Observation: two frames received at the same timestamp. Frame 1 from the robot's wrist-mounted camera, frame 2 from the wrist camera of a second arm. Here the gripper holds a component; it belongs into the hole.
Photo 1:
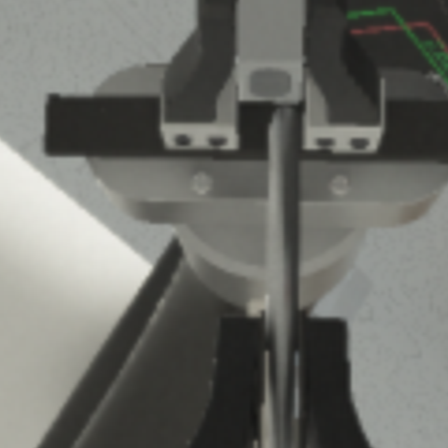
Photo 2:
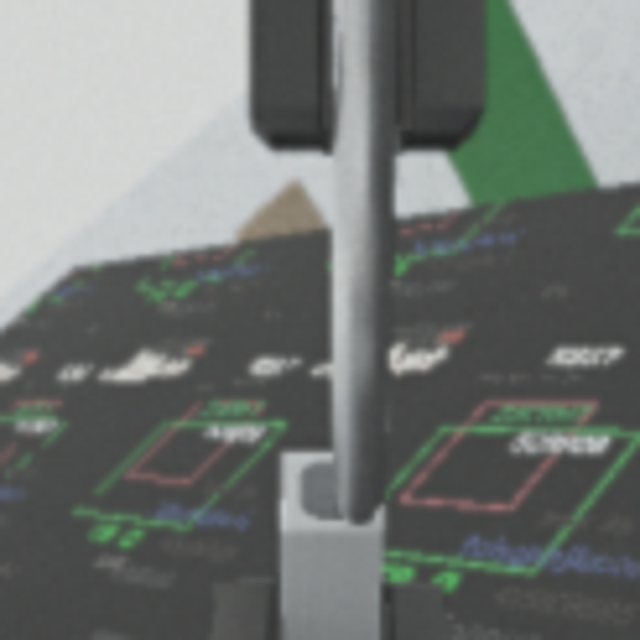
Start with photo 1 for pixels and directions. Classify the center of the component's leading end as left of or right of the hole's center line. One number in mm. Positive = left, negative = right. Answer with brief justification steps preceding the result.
Leading end at [285, 113], hole at [269, 83]
Gap along the axis ≈ 2.4 mm
Pushed straight in, it lands at [285, 101]
Its miss has a component of 16.6 px right
Scale that way ≈ 5.88 px/mm
Offset = 16.6 / 5.88 = 2.8 mm
=> -2.8

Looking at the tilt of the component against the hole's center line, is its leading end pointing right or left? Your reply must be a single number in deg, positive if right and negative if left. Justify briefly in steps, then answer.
Leading end at [285, 113]
50 mm back along its center line: [281, 403]
If it were straight, that would be at [280, 403]
The difference has a component of 0.2 px right
At about 6.22 px/mm, that's 0.2 / 6.22 = 0.0 mm
Its rear end leans asin(0.0 / 50) = 0° that way
=> 0

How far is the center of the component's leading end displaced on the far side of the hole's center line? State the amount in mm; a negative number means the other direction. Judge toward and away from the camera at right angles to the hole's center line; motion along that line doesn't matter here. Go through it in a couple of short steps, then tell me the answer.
Photo 1: leading end at [285, 113], hole at [269, 83]
Photo 2: leading end at [358, 508], hole at [331, 489]
Let g be the gap along the axis, d the offset away from photo 1's camera, and s the offset to the right in photo 1
s ≈ 2.8 mm
In photo 1 it looks 5.1 mm out along the axis: 0.91 g + 0.42 d = 5.1
In photo 2 it looks -2.0 mm out along the axis: 0.83 g - 0.56 d = -2.0
Solving: g = 2.3 mm, d = 7.1 mm
=> +7.1
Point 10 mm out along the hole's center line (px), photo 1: [268, 139]
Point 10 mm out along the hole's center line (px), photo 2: [331, 409]
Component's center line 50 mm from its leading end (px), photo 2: [367, 15]
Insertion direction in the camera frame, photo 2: [0.00, 0.82, 0.57]
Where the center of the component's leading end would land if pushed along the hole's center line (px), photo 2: [358, 527]

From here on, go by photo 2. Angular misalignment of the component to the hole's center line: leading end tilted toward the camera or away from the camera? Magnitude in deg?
0 degrees
